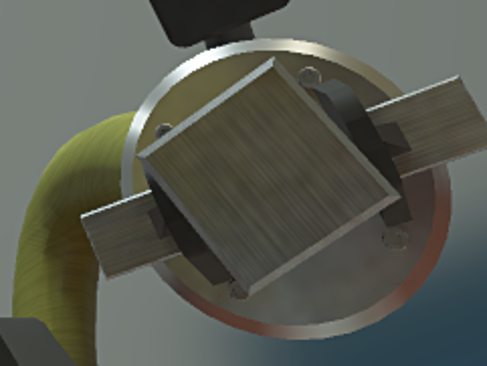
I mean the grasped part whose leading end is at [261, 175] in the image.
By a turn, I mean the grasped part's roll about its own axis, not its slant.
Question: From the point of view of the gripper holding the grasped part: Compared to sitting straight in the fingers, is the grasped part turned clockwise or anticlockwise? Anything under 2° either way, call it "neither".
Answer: Clockwise
